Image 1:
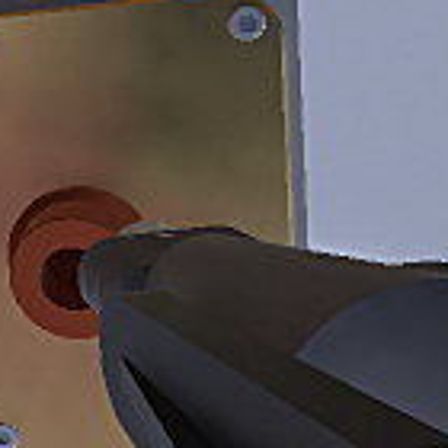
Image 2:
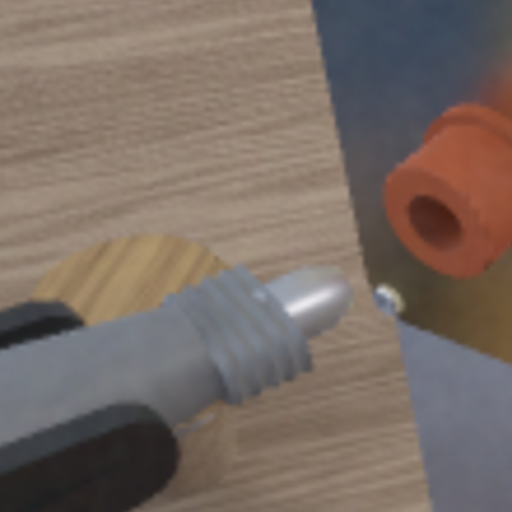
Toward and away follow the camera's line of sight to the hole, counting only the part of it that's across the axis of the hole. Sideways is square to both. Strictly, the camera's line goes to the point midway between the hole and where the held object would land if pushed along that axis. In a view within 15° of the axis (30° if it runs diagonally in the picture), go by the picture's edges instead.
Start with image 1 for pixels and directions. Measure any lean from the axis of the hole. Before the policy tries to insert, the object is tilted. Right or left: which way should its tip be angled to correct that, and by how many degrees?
Right, 21 degrees
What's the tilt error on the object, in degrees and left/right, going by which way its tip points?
21° left
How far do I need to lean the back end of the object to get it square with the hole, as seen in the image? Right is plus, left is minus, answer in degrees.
-21°
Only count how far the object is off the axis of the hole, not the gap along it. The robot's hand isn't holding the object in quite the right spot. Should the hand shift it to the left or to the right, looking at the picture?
It should shift it to the left.
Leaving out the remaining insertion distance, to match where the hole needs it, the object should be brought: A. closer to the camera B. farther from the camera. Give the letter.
B
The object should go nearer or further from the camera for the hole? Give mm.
Further, 10.2 mm.
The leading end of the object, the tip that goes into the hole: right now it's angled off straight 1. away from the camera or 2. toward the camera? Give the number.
1
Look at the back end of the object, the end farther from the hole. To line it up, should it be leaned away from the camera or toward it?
Away
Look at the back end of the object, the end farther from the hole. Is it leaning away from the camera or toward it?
Toward it
